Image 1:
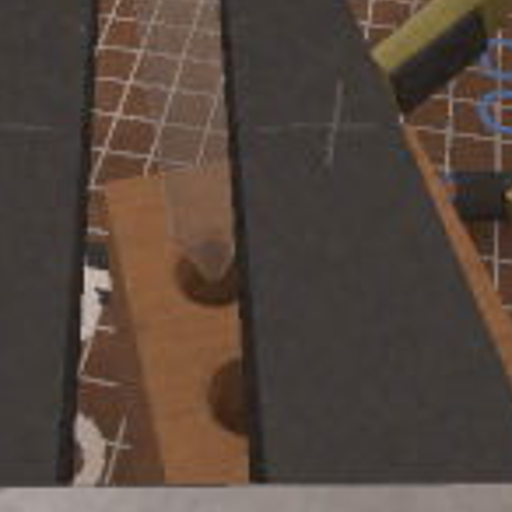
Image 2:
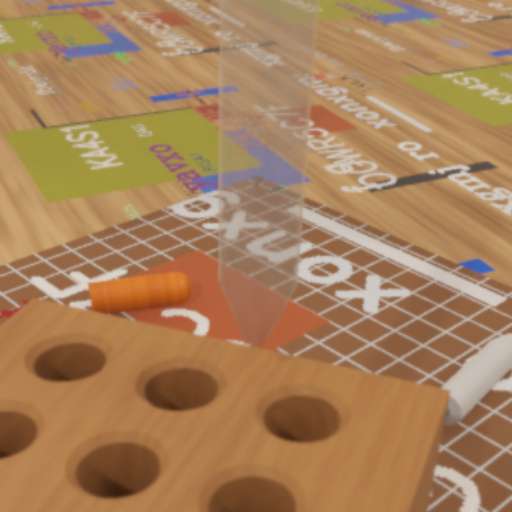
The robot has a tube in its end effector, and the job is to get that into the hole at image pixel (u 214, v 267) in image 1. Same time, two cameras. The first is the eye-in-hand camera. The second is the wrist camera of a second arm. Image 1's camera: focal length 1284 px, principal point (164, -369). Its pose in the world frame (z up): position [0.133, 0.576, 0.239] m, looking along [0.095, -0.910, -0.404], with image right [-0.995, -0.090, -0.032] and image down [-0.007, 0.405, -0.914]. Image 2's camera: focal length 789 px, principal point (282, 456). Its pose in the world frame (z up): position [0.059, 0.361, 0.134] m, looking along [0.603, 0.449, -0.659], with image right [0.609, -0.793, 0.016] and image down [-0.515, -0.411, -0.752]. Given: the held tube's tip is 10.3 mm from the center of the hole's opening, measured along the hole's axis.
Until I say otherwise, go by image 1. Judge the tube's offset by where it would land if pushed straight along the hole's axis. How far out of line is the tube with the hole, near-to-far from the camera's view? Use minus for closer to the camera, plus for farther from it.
-9.5 mm
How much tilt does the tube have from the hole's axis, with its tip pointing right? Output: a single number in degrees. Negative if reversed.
4
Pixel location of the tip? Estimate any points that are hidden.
(214, 272)
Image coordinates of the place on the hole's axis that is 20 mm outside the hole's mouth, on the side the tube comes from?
(212, 179)
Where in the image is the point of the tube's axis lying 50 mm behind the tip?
(181, 25)
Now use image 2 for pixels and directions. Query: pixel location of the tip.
(255, 342)
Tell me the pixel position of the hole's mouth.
(302, 412)
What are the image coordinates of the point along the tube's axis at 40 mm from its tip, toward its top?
(266, 78)
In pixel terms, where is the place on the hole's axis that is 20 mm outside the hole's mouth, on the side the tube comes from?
(306, 307)
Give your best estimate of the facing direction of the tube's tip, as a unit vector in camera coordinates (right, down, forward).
[-0.06, 0.79, 0.61]
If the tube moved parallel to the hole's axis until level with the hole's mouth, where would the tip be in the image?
(255, 393)
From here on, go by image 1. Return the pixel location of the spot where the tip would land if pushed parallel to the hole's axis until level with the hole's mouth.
(215, 317)
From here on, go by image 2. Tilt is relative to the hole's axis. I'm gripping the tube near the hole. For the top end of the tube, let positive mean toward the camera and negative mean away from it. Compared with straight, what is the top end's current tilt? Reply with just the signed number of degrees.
-4
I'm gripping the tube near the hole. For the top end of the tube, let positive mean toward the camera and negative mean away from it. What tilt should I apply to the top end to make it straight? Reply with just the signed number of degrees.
4
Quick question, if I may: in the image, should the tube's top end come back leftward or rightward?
It should come back 2° leftward.
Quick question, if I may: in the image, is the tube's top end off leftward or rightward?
It is off 2° rightward.
